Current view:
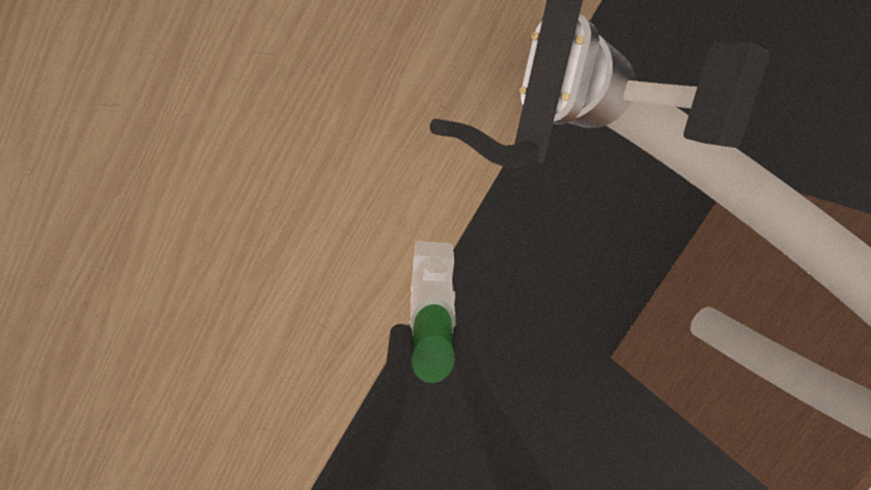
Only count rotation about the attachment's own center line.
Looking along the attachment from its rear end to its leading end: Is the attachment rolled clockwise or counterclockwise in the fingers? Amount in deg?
Clockwise, 6°
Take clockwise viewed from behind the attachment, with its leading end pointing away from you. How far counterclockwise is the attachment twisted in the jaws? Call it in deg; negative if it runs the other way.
-6
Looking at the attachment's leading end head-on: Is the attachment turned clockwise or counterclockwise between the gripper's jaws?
Counterclockwise
